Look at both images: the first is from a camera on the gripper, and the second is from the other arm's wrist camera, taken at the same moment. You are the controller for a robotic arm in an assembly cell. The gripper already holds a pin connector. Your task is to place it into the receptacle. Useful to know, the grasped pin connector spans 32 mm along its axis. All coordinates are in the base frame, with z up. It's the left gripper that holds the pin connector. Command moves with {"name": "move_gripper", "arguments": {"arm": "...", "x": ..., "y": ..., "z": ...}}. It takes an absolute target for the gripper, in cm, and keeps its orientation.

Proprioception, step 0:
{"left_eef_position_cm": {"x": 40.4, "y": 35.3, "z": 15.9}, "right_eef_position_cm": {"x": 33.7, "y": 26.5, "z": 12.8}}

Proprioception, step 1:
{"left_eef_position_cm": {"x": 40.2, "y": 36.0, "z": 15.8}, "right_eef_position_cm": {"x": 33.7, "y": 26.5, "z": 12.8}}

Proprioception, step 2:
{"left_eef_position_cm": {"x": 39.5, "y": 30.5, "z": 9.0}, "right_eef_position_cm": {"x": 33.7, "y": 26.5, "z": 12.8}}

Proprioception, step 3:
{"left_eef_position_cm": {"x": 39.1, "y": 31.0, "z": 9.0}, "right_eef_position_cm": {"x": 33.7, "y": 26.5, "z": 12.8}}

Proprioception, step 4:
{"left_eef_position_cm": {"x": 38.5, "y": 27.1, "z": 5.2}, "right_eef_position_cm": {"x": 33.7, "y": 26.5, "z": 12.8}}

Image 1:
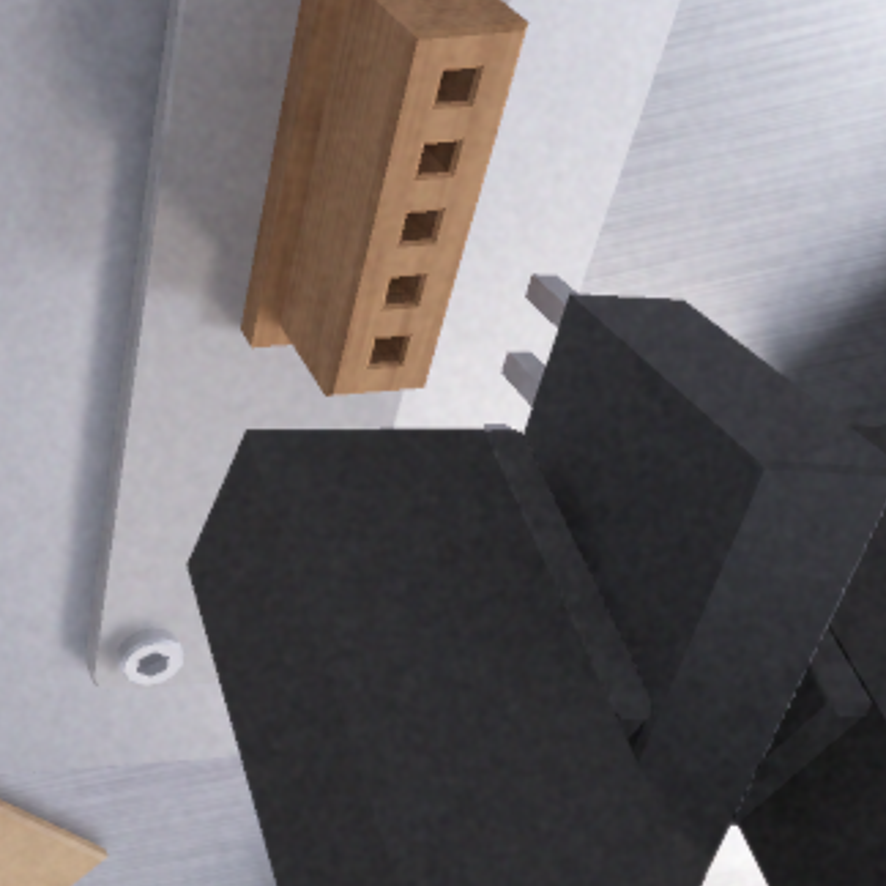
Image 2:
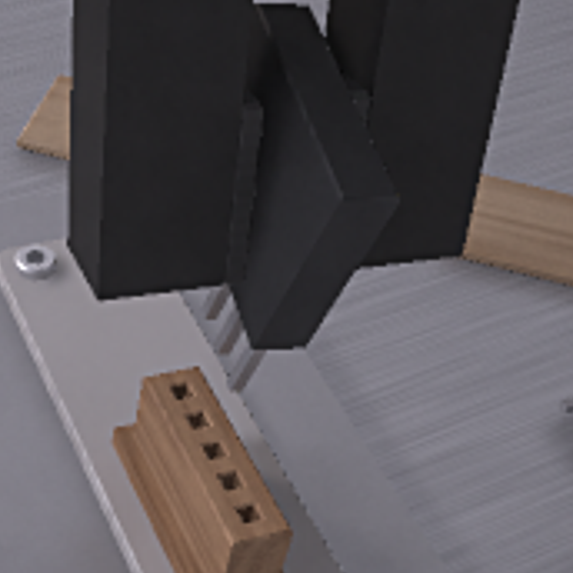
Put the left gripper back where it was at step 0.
{"name": "move_gripper", "arguments": {"arm": "left", "x": 40.4, "y": 35.3, "z": 15.9}}
